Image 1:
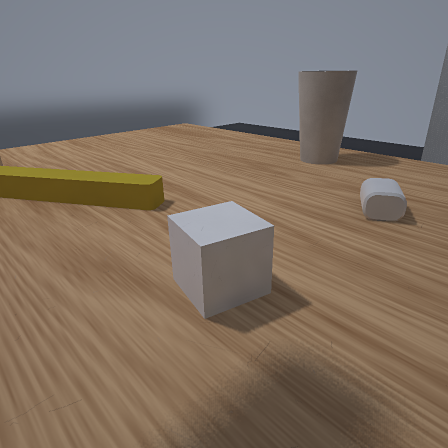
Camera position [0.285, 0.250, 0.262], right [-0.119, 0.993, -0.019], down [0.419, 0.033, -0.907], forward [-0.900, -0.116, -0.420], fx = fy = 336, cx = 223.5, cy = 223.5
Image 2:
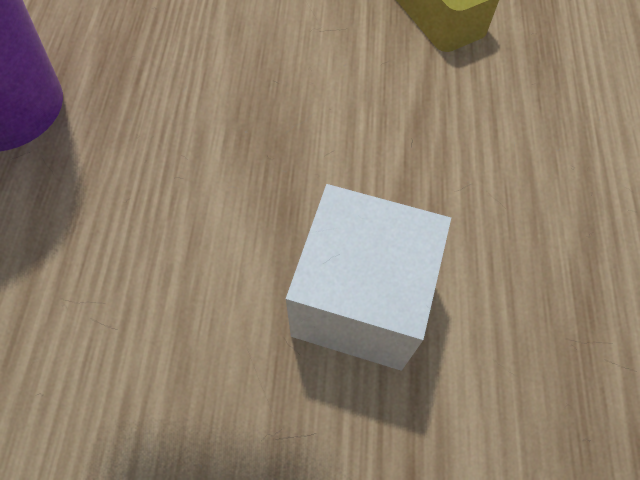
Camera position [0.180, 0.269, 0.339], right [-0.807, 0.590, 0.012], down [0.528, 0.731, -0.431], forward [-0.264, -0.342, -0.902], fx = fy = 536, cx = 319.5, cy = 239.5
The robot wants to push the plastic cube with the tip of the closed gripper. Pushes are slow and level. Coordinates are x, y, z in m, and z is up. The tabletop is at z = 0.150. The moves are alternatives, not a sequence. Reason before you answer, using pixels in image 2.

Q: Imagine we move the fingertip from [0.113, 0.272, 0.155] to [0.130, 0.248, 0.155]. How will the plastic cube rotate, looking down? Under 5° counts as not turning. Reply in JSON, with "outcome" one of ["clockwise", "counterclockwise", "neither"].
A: Center of mass: [365, 281]
Path: [477, 374] to [393, 349]
Looking along the push, its line passes 0.015 m left of the center of mass.
Pushing on the left turns it clockwise.
Answer: {"outcome": "clockwise"}

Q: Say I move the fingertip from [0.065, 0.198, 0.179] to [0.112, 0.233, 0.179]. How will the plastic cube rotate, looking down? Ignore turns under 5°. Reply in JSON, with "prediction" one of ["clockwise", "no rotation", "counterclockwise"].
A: Center of mass: [365, 281]
Path: [452, 122] to [416, 263]
Looking along the push, its line passes 0.014 m left of the center of mass.
Pushing on the left turns it clockwise.
Answer: {"prediction": "clockwise"}

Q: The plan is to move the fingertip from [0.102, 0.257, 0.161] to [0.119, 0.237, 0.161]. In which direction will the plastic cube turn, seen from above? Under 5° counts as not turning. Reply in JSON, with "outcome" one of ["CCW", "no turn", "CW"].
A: Center of mass: [365, 281]
Path: [475, 318] to [401, 300]
The line of the push goes through the center of mass.
That leaves almost no lever to turn it.
Answer: {"outcome": "no turn"}
